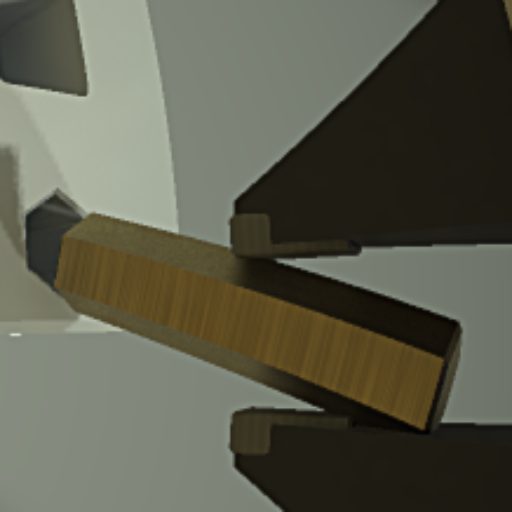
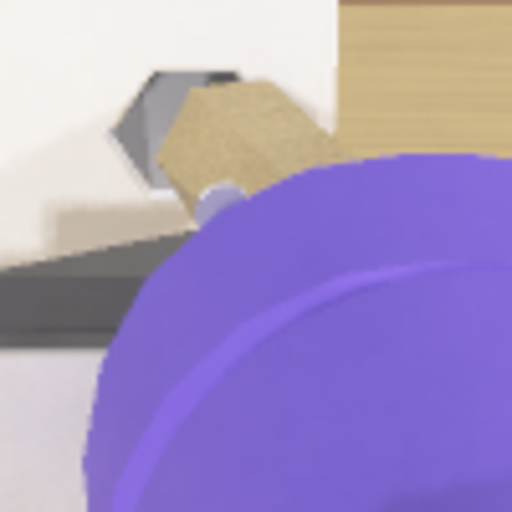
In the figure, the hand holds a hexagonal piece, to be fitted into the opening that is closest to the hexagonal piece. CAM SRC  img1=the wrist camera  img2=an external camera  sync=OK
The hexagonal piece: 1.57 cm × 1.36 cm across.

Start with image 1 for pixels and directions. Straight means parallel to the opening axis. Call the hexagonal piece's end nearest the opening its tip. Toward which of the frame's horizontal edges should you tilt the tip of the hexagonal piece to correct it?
Toward the bottom edge
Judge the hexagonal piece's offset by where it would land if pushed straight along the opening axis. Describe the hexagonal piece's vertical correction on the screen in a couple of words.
Move it up
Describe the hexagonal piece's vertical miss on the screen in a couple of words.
Too far down
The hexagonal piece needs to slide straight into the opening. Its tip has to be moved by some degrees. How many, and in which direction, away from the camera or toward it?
11 degrees, away from the camera.
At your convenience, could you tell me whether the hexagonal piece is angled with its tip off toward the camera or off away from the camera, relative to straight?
Toward
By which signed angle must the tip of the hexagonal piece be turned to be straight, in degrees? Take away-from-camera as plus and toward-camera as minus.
+11°
